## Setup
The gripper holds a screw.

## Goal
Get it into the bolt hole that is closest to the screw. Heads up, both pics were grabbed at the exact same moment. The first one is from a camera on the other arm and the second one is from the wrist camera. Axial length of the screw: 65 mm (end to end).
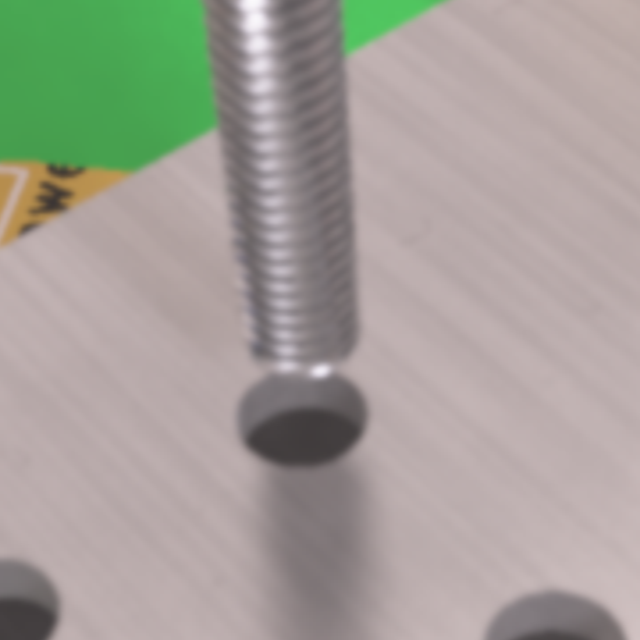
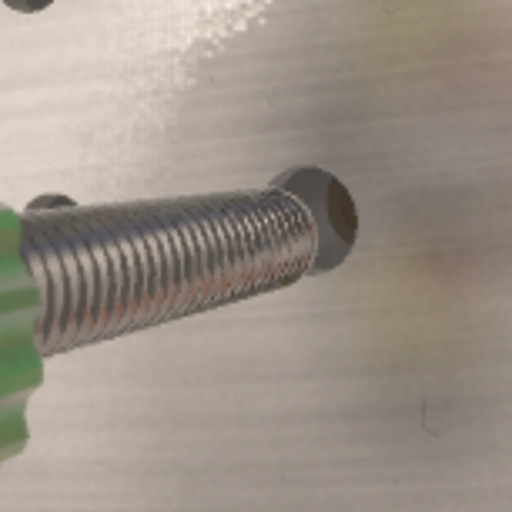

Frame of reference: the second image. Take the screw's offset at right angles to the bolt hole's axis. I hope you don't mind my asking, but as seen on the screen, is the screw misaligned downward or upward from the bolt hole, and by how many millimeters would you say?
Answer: Downward, 1 mm

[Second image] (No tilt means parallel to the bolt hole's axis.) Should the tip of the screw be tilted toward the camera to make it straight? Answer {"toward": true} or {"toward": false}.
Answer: {"toward": false}

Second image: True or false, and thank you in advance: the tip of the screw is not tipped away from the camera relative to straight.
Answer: True

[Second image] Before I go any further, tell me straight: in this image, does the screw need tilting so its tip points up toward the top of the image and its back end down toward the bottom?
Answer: Yes

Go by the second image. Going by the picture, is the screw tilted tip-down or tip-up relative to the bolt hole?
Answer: tip-down

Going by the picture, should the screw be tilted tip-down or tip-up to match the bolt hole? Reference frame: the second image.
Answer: tip-up
